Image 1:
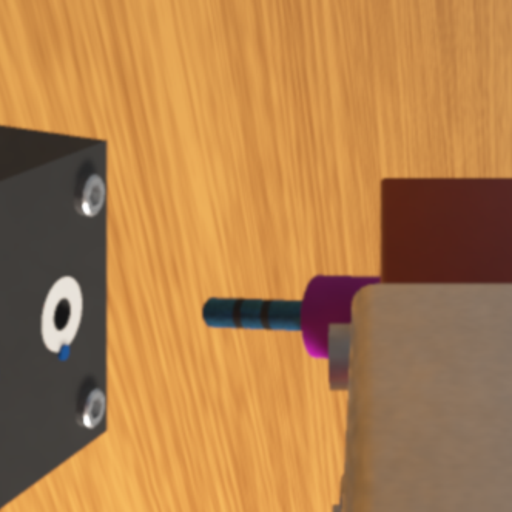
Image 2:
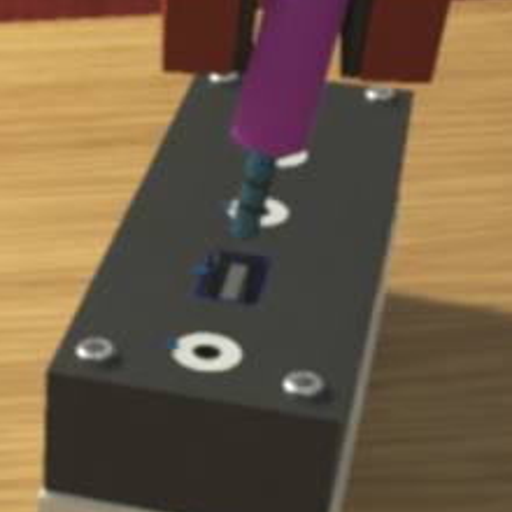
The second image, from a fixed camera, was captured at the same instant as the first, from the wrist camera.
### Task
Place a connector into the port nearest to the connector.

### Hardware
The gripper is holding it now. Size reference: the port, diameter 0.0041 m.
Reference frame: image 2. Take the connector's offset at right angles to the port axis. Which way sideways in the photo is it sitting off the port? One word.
right
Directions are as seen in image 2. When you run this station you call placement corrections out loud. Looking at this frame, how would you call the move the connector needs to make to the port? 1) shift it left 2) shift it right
1
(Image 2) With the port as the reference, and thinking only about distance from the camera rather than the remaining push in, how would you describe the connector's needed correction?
Further from the camera
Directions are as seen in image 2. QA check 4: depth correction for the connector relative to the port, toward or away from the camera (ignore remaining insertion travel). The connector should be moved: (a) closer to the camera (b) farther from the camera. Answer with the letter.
b
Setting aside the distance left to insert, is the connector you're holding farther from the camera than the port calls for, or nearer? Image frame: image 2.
Nearer
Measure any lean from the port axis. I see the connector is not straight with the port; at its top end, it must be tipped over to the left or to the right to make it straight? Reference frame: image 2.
It must be tipped to the left.
